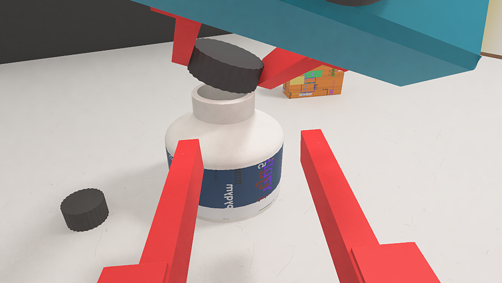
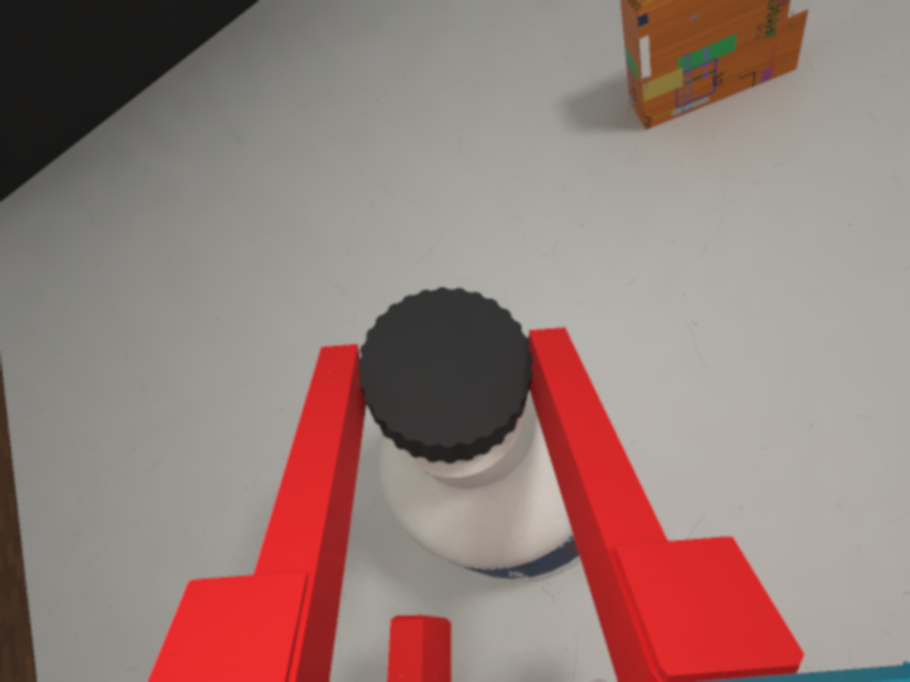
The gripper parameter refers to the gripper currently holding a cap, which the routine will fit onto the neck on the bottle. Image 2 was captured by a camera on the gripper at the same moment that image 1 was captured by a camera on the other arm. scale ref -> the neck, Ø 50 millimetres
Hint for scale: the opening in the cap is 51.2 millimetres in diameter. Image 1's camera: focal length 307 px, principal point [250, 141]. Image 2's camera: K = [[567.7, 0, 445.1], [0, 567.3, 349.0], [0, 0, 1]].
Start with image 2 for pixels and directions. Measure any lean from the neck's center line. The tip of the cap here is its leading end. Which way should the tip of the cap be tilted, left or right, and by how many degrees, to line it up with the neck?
Right, 18 degrees
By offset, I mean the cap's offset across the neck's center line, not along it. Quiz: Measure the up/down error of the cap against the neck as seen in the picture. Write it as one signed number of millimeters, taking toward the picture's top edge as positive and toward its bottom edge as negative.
+5 mm
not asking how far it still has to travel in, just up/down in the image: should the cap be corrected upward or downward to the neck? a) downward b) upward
a
